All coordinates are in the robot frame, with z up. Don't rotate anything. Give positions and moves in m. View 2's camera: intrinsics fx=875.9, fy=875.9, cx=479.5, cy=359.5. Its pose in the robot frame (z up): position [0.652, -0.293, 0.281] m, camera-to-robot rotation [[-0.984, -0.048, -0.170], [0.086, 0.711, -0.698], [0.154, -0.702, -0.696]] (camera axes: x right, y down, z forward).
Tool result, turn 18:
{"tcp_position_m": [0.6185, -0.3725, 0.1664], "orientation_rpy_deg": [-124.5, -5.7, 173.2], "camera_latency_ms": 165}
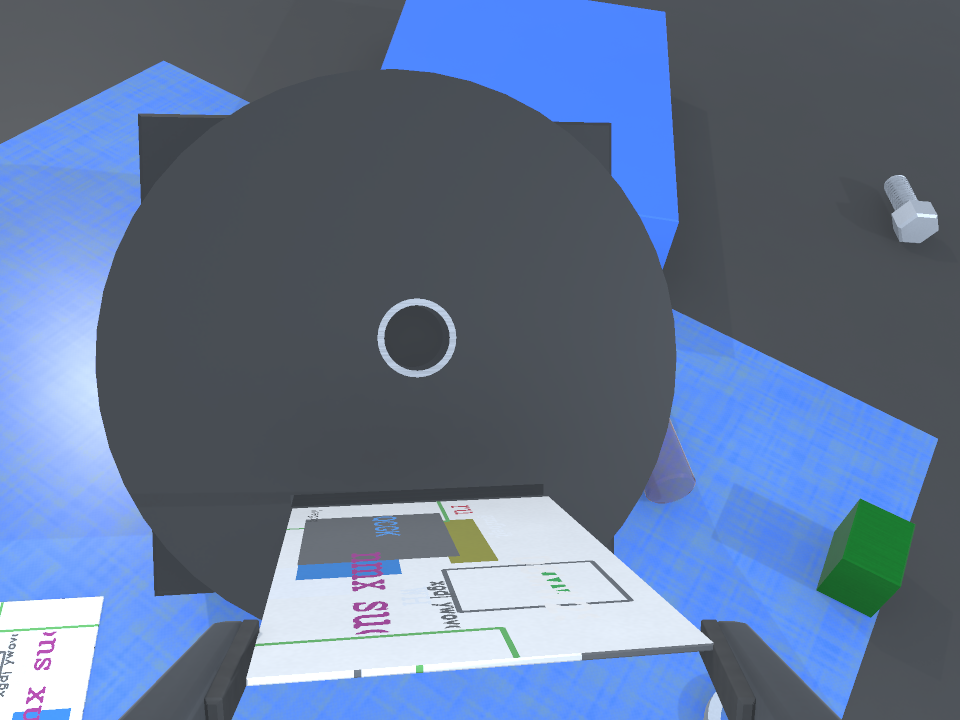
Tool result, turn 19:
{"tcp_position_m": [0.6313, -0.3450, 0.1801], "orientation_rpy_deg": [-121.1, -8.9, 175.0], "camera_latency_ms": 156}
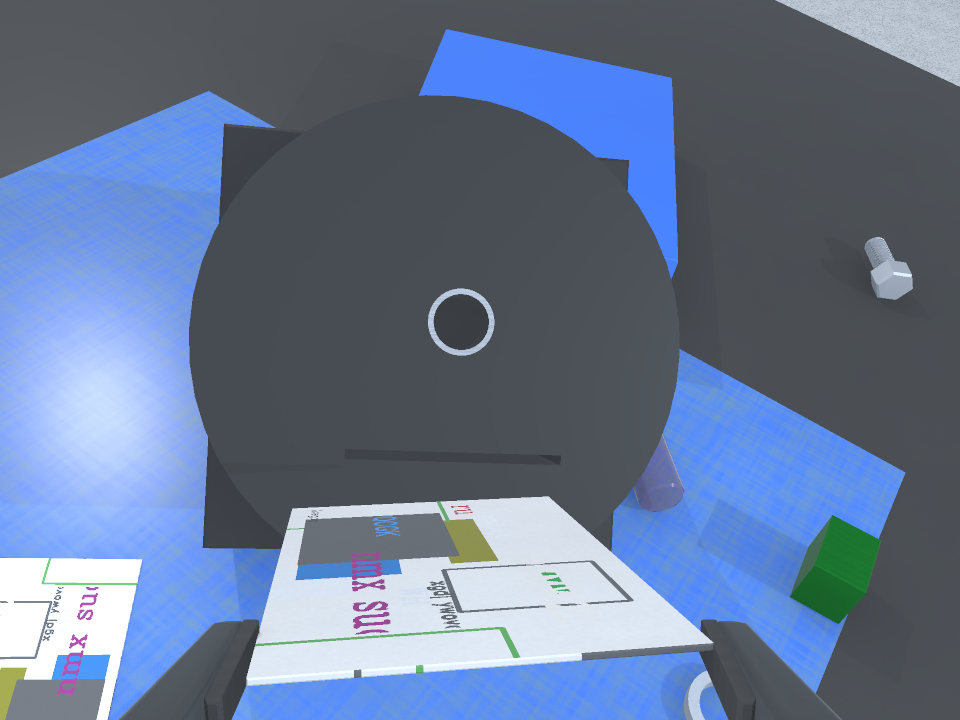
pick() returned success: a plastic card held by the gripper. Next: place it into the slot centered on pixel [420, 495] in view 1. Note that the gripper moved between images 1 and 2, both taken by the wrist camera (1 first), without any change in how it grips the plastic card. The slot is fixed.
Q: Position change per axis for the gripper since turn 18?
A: [0.0128, 0.0275, 0.0137]
